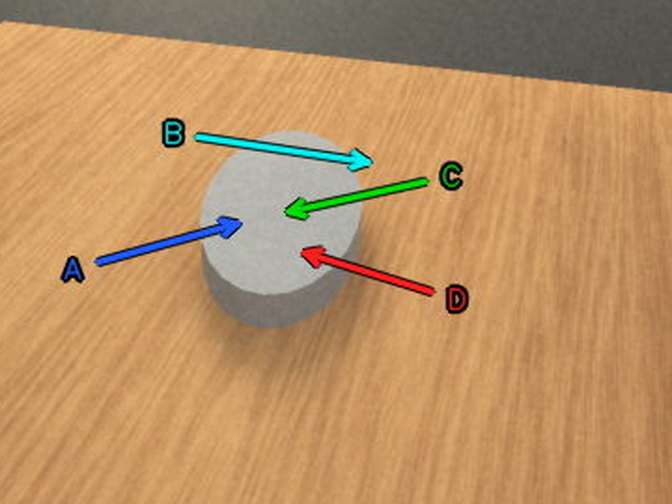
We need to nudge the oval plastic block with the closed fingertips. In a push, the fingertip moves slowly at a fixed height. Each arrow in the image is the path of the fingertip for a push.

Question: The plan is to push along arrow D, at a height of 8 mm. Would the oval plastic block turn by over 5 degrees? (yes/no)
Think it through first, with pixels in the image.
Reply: The push goes from (431, 291) to (305, 252).
In the image, it goes mostly left.
The center of mass is at (282, 217).
The push's line passes below the center of mass.
Pushing left, below the center of mass, turns it clockwise.
Answer: yes
